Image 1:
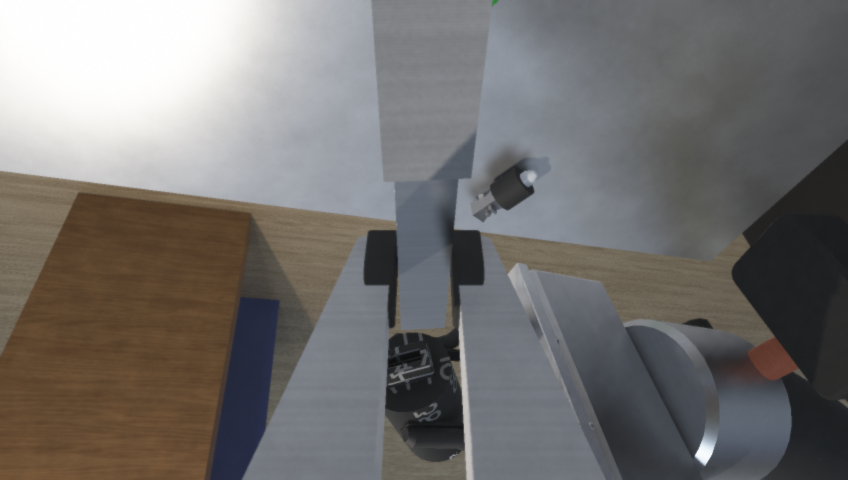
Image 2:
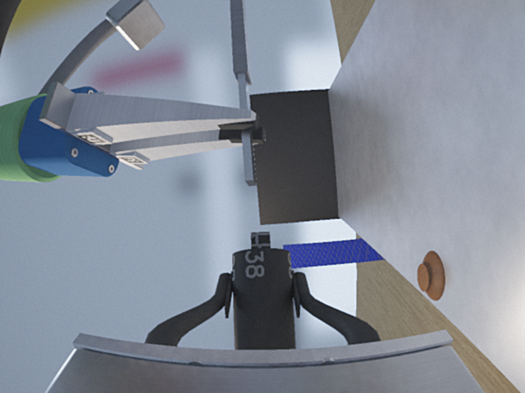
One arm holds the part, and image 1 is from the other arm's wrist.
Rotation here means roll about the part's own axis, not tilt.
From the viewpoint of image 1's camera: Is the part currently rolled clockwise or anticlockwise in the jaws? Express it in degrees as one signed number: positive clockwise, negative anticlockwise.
0.1

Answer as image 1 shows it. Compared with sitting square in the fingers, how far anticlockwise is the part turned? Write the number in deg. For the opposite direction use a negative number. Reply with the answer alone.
-0.1
